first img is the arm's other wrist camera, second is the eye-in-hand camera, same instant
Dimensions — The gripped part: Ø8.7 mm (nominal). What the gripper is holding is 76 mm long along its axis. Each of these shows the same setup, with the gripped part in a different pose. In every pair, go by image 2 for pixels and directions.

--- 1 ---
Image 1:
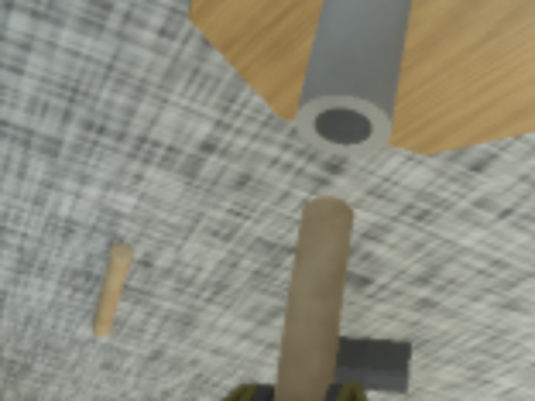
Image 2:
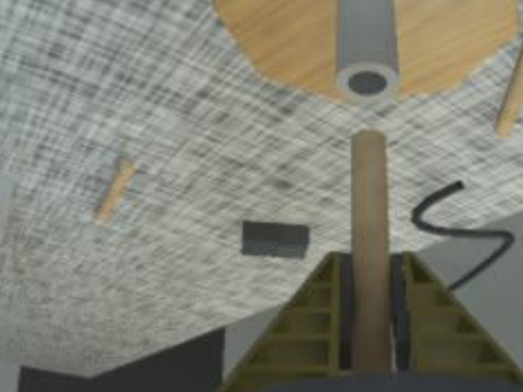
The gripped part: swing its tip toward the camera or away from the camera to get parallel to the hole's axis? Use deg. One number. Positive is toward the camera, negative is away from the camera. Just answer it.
0
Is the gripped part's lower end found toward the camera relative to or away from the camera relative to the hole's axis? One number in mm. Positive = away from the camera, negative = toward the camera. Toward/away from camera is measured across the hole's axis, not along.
0.0
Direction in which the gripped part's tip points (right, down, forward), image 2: [0.00, -0.94, 0.34]

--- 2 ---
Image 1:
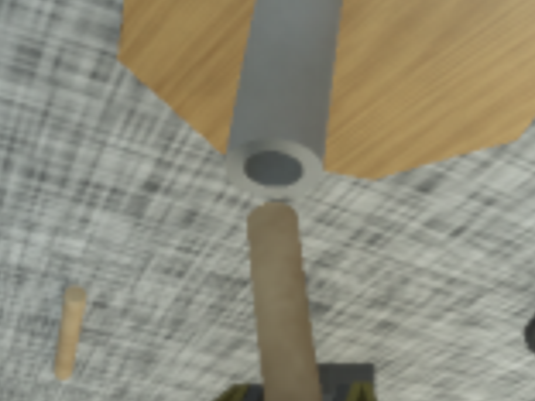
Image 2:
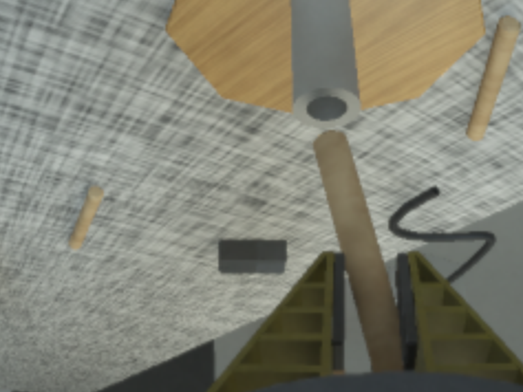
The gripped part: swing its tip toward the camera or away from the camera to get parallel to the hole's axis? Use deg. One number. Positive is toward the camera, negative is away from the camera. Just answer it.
-1
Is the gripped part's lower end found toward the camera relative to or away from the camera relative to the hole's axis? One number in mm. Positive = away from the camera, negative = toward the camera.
1.6
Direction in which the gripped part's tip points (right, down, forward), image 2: [-0.24, -0.92, 0.31]

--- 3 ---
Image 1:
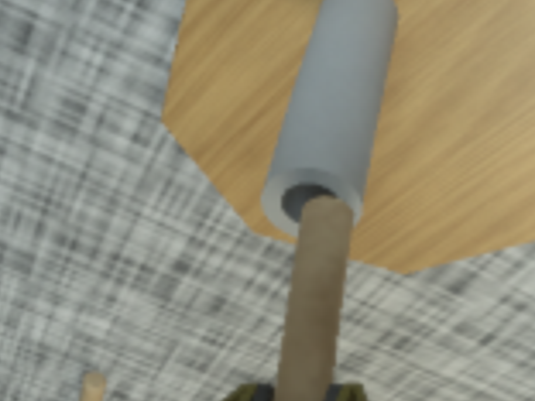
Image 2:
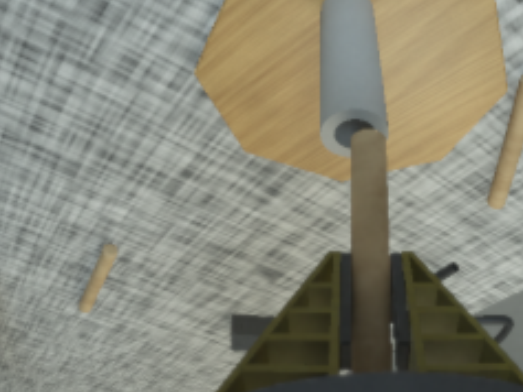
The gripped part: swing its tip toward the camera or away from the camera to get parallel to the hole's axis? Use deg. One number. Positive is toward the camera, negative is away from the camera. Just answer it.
-11
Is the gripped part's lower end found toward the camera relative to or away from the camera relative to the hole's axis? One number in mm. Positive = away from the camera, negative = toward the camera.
-0.1
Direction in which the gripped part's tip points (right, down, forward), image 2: [0.00, -0.94, 0.34]

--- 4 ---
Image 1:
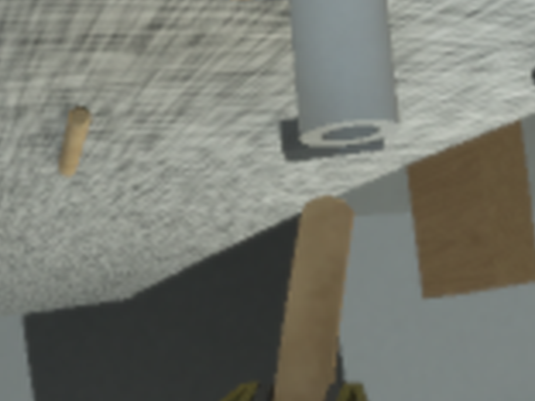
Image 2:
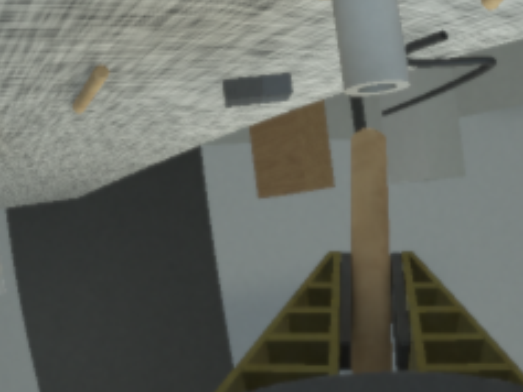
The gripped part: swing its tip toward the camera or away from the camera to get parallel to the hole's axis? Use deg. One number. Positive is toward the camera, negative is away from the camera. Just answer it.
28
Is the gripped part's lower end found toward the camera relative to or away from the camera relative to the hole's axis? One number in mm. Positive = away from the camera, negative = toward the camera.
-4.0
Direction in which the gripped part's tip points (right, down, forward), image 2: [0.00, -0.94, 0.34]
